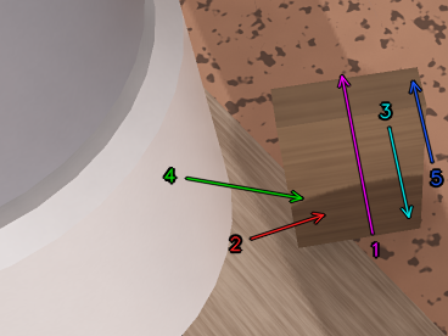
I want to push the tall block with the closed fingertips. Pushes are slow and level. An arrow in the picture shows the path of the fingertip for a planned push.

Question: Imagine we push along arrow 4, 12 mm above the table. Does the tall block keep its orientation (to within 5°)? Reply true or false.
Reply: true
